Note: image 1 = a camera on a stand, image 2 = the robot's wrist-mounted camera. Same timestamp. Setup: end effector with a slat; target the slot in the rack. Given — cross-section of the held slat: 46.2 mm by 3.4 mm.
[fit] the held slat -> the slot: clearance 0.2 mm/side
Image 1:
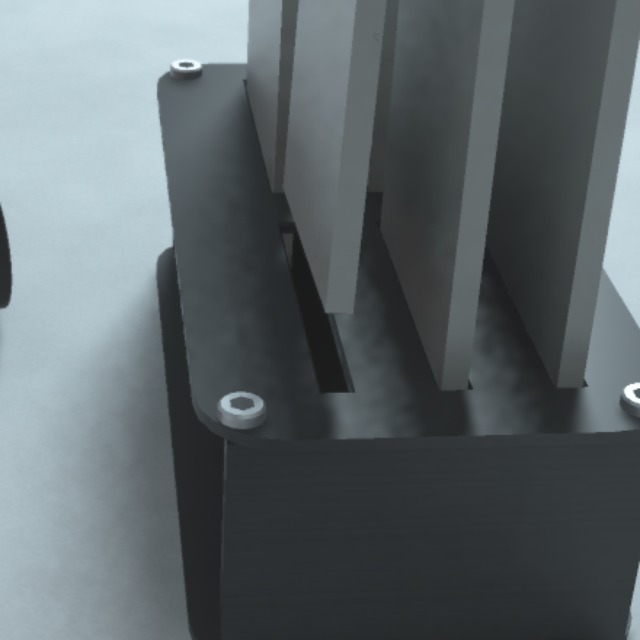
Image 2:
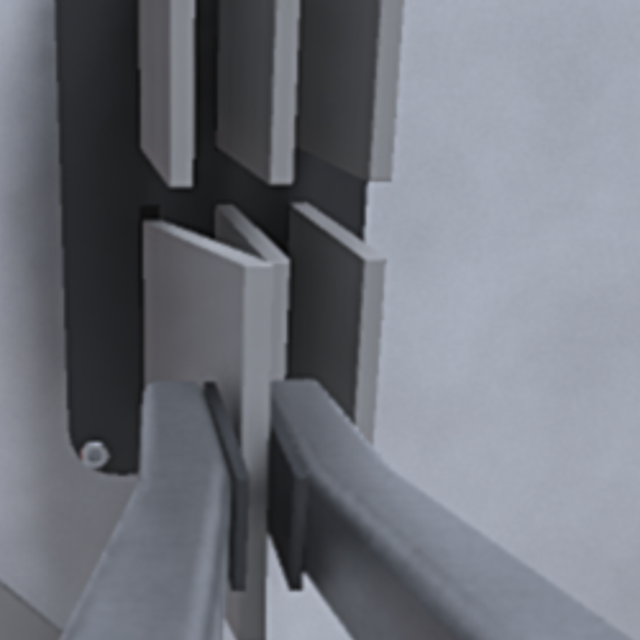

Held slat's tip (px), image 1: (314, 245)
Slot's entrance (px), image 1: (312, 299)
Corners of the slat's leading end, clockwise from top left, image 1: (282, 188), (305, 189), (352, 314), (325, 313)
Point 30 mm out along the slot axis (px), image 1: (325, 90)
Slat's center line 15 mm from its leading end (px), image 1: (324, 135)
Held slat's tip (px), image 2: (152, 340)
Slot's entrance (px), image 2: (151, 321)
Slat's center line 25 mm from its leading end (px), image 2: (172, 363)
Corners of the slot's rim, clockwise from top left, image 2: (141, 207), (160, 206), (160, 428), (142, 429)
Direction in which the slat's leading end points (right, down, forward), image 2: [-0.09, -0.22, 0.97]
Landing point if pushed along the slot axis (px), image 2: (149, 328)
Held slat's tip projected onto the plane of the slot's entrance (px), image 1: (310, 304)
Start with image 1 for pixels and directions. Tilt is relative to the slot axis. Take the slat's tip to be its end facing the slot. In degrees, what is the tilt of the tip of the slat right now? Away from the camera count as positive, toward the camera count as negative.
-6.7°
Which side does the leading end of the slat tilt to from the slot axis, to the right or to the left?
Left
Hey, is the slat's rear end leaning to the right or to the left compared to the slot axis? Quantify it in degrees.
Right, 1.8°
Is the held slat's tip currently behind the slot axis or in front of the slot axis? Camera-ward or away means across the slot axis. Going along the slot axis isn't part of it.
In front
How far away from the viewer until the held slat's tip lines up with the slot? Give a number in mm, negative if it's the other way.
1
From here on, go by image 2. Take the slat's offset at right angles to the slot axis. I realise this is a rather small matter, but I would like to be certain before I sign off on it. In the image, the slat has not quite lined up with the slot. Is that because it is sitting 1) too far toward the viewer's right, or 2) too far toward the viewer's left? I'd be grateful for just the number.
2
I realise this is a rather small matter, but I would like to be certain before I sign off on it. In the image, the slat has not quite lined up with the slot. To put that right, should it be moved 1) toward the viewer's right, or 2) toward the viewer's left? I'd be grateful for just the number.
1
